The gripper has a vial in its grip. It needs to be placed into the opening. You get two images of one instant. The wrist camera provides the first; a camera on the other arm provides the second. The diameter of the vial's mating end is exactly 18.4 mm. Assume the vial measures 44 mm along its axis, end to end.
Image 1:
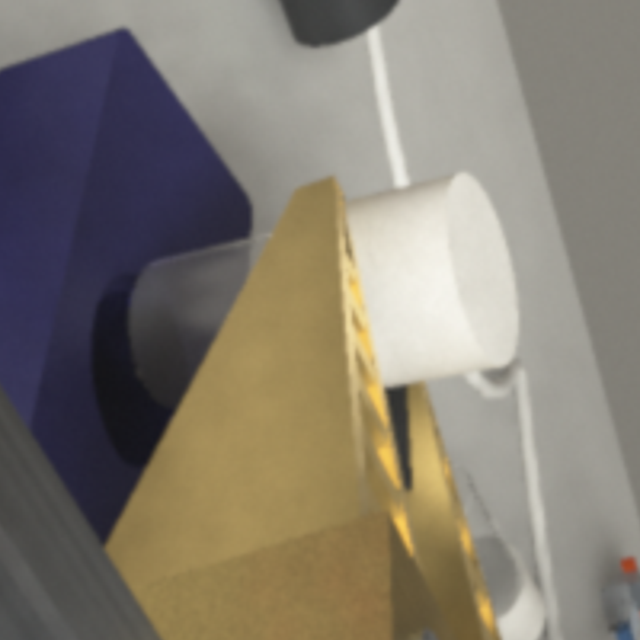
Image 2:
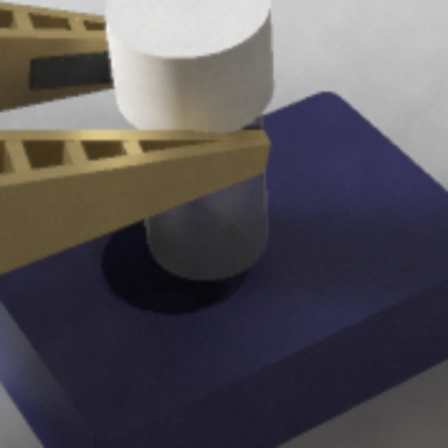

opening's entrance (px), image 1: (143, 372)
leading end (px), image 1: (164, 333)
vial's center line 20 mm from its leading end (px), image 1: (300, 305)
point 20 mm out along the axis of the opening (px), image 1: (288, 334)
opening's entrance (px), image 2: (169, 254)
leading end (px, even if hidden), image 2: (208, 239)
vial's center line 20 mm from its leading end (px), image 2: (199, 142)
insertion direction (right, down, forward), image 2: [0.02, 0.77, 0.64]
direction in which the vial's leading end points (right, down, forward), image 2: [0.13, 0.76, 0.64]
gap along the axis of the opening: 1.3 mm
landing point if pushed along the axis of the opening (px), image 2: (207, 245)
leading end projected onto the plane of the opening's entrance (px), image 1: (155, 336)
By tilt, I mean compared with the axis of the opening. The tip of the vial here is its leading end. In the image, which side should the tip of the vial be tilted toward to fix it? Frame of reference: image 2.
Left
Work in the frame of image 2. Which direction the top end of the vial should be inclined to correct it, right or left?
It should be inclined to the right.
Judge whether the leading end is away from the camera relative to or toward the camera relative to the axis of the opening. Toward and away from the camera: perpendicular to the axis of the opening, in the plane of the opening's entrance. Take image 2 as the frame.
away
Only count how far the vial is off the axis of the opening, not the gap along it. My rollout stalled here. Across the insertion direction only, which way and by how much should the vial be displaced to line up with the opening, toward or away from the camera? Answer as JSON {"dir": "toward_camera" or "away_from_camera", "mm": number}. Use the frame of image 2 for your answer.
{"dir": "toward_camera", "mm": 2.3}
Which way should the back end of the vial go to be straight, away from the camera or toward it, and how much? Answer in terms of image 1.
Away from the camera, 5.8 degrees.
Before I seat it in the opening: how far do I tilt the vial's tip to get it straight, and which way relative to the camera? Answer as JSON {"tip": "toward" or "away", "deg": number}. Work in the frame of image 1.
{"tip": "toward", "deg": 5.8}
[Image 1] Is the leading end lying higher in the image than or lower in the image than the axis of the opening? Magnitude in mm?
higher, 3.9 mm
